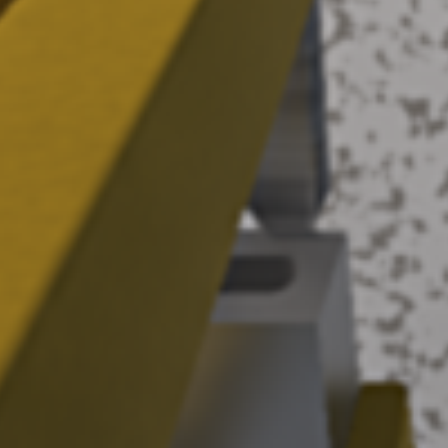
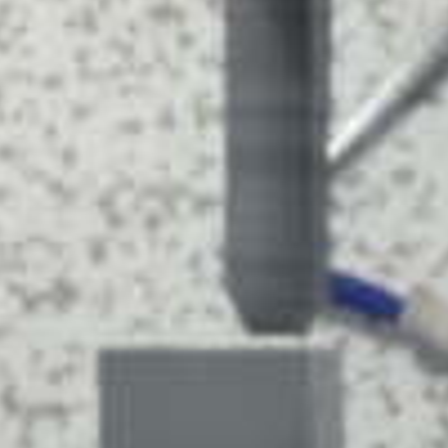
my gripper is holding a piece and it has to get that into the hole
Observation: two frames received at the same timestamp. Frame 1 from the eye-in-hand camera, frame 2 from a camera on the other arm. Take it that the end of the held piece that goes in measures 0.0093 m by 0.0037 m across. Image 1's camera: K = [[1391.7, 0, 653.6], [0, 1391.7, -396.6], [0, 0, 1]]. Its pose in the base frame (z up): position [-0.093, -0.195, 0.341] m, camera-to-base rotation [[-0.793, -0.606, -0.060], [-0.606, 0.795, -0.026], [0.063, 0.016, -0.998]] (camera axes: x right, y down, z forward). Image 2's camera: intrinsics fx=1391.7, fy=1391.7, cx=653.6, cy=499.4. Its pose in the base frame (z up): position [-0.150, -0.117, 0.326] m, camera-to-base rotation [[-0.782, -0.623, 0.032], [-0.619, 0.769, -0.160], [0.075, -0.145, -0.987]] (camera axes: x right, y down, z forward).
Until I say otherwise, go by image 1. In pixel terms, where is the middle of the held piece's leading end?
(286, 224)

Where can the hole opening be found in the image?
(241, 273)

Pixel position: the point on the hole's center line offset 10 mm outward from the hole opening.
(231, 185)

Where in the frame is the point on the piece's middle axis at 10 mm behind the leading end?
(280, 136)

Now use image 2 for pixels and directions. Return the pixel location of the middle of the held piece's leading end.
(277, 335)

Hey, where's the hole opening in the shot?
(225, 347)

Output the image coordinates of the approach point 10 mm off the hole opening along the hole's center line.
(222, 230)

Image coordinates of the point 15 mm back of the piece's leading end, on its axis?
(277, 167)

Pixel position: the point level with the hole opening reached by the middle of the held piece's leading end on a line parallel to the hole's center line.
(277, 347)

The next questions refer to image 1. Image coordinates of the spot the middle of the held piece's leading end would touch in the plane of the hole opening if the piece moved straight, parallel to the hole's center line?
(287, 233)

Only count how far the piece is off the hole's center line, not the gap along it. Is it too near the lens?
No

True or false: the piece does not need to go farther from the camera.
True

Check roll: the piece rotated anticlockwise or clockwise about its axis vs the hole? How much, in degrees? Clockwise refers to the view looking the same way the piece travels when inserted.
0°

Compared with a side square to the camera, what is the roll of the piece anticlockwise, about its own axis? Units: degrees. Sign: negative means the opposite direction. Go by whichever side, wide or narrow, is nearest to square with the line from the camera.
-18

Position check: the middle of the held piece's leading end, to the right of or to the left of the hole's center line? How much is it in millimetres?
4.7 mm right

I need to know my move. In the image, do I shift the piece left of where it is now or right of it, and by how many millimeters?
Left of it, 4.7 mm

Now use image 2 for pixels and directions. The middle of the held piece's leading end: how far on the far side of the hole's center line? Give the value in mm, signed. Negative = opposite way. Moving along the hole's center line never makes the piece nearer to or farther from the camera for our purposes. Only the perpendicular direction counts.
4.4

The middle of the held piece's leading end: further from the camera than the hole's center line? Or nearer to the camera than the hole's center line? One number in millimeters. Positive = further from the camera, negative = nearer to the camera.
4.4
